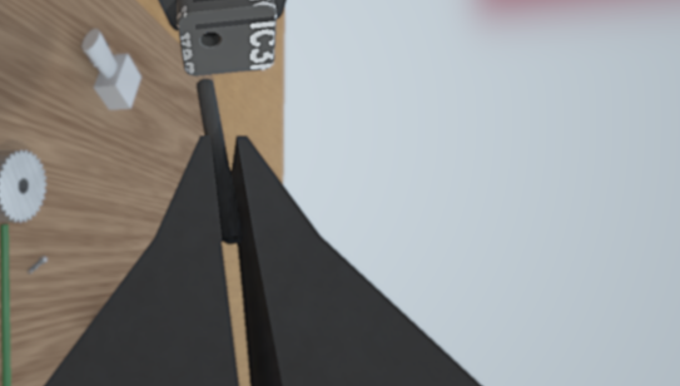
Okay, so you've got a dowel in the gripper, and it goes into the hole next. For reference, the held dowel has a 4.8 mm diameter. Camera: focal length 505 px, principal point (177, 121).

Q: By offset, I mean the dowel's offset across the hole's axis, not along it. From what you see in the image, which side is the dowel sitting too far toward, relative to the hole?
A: The left
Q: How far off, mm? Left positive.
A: 2.5 mm
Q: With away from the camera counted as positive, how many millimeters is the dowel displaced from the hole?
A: 5.4 mm
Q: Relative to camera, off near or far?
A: Far
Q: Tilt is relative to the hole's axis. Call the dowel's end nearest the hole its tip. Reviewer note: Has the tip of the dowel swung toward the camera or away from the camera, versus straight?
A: The tip has swung 8.2° toward the camera.
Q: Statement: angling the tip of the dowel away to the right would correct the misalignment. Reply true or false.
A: true
